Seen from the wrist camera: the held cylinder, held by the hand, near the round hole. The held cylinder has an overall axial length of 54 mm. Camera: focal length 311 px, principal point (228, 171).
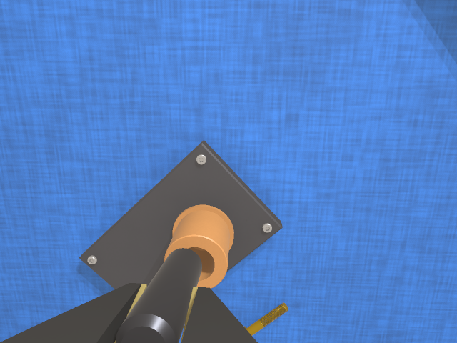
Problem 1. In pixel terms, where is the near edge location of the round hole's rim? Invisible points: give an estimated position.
(200, 247)
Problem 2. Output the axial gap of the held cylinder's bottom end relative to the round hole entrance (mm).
2.7 mm
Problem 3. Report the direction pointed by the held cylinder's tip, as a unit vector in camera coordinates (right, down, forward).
[0.04, -0.07, 1.00]
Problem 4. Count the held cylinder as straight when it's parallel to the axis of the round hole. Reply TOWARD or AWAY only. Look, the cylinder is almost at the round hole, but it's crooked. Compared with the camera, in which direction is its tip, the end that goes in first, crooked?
AWAY
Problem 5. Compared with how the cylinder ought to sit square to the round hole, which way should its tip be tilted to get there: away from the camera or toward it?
Toward it
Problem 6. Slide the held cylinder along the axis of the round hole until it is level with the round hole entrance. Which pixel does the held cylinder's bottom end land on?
(185, 260)
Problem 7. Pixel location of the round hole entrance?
(195, 264)
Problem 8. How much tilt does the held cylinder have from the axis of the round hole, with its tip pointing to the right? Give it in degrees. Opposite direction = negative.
3
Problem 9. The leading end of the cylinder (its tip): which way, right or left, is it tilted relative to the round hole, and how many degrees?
Right, 3°
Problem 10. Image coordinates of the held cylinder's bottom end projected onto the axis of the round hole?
(194, 268)
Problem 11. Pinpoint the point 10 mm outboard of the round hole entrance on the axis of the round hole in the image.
(191, 278)
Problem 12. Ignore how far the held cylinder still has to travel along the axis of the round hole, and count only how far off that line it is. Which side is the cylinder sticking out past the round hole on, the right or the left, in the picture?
left
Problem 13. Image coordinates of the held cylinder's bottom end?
(184, 264)
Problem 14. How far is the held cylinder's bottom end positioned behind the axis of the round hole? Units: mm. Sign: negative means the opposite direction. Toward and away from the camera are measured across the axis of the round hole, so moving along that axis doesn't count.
-0.4
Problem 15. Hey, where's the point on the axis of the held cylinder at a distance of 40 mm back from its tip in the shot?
(158, 317)
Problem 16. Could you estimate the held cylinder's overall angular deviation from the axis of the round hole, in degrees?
12 degrees
